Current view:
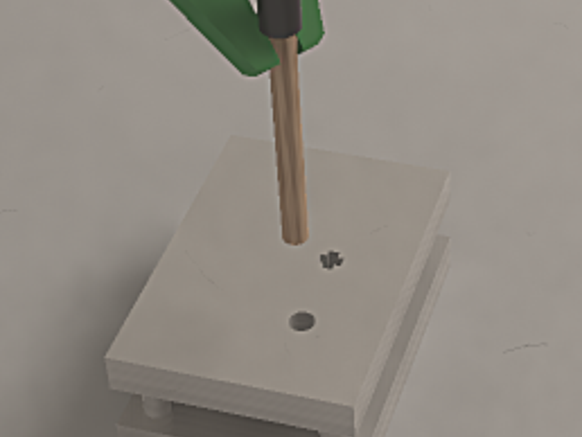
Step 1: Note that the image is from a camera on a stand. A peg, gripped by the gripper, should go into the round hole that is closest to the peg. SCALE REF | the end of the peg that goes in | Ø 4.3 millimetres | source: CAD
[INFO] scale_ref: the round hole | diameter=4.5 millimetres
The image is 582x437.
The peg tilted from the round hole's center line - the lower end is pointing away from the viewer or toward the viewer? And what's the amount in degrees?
toward, 1°

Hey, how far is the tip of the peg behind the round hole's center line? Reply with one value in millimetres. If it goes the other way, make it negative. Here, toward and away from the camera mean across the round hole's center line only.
0

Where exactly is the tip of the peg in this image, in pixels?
[295, 238]

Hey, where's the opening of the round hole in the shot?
[301, 321]

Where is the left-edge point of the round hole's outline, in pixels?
[288, 322]

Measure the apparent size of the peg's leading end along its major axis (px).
27 px

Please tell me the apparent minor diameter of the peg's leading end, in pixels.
18 px

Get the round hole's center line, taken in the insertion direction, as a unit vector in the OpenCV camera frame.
[0.02, 0.79, 0.62]

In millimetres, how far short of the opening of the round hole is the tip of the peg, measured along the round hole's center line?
19 mm

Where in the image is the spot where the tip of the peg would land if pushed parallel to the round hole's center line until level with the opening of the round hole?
[302, 321]
